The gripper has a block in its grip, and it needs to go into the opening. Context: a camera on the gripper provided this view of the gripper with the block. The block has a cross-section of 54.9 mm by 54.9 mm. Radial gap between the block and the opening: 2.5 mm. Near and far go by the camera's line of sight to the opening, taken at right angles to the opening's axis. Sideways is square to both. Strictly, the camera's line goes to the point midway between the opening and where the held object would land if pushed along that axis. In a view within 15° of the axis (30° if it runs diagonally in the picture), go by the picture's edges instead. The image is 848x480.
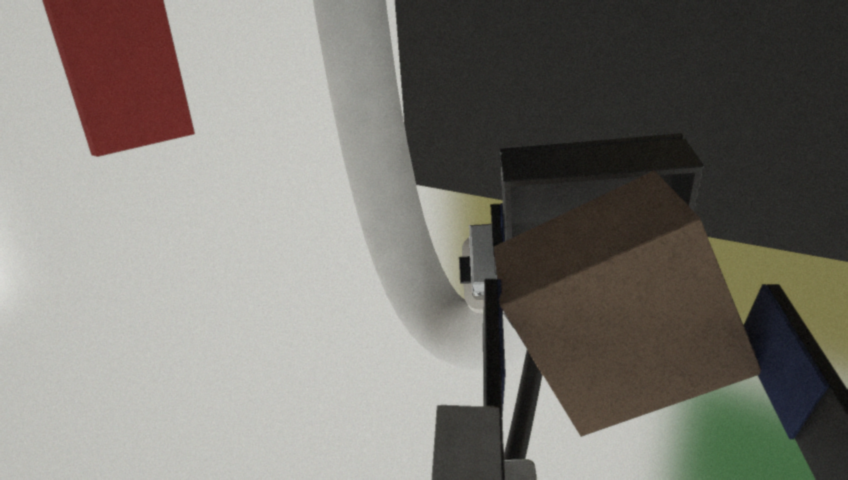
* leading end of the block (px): (603, 275)
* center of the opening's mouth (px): (595, 249)
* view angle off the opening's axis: 41°
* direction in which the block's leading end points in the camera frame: [0.07, -0.44, 0.89]
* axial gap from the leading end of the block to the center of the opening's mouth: 17.4 mm
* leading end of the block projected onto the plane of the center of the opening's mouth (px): (593, 243)
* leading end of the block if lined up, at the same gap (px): (604, 281)

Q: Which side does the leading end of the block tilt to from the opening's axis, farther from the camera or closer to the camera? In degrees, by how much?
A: farther, 11°

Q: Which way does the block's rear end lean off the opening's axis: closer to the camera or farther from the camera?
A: closer

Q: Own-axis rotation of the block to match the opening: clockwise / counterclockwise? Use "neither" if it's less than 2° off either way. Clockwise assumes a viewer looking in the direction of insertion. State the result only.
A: clockwise

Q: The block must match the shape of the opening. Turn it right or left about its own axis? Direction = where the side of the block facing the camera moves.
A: right

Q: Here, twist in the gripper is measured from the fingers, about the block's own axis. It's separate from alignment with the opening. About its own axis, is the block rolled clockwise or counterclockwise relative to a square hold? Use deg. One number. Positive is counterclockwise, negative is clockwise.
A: 29

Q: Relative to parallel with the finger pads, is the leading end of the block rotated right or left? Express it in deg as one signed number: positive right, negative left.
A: -1

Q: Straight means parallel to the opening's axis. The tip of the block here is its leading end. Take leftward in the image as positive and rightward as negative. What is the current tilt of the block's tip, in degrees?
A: 4°

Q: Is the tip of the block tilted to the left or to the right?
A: The tip is tilted to the left.

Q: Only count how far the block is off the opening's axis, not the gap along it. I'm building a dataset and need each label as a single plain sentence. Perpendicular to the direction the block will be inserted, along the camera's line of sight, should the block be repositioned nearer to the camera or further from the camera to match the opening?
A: It should be repositioned further from the camera.

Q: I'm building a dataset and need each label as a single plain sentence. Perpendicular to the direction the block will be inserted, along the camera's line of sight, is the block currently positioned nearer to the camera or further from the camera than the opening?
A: It is positioned nearer to the camera.

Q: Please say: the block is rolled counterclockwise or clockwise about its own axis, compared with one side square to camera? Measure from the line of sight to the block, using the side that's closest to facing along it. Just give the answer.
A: counterclockwise
